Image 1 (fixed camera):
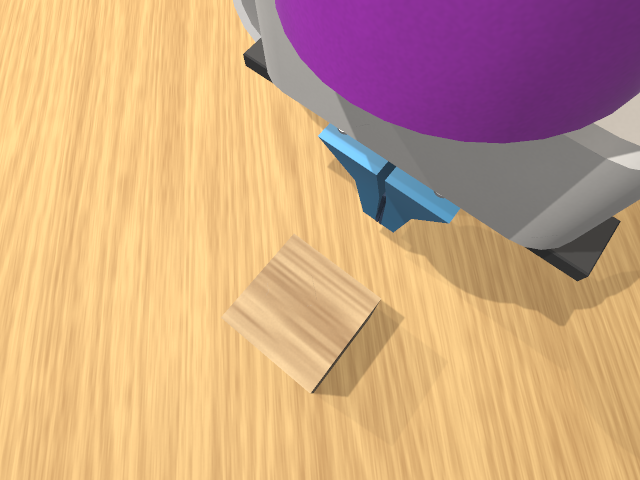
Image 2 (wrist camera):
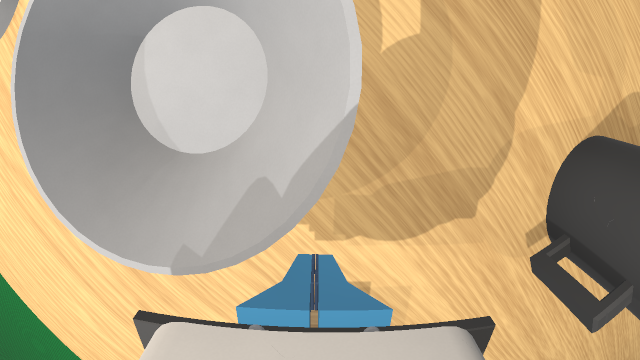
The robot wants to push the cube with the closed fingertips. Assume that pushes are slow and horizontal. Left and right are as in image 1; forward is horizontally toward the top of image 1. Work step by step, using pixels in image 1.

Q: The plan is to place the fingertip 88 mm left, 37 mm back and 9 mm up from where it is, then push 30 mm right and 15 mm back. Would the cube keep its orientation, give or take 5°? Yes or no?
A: Center of mass: (304, 317)
Path: (161, 291) to (238, 330)
Looking along the push, its line passes 16 mm right of the center of mass.
Pushing on the right turns it counterclockwise.
Answer: No
